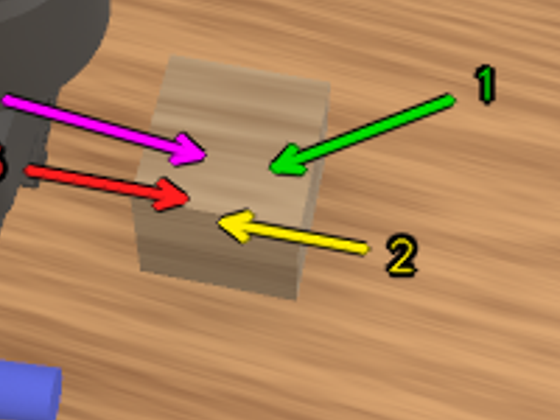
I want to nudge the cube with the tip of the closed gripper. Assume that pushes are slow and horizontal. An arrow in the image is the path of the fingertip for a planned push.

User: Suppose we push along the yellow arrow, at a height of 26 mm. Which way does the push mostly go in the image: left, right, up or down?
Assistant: left

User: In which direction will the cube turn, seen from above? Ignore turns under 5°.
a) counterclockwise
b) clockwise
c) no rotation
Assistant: b
